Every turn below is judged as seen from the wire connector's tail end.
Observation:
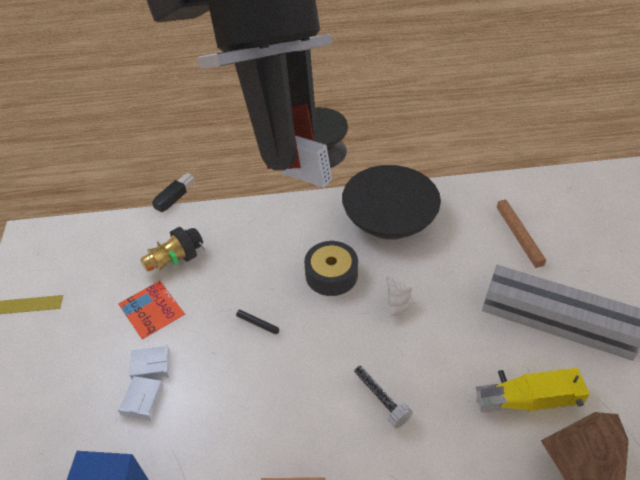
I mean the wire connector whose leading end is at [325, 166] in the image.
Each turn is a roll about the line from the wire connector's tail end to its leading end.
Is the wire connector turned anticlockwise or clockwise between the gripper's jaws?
Clockwise
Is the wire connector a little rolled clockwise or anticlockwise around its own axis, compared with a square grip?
Clockwise
